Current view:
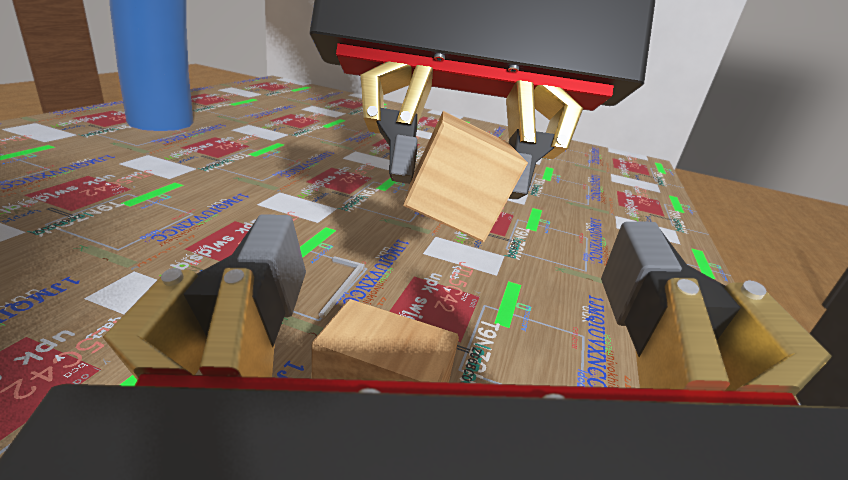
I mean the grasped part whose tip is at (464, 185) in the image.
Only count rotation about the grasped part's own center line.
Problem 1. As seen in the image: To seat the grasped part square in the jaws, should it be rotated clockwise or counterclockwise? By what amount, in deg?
Counterclockwise, 17 degrees
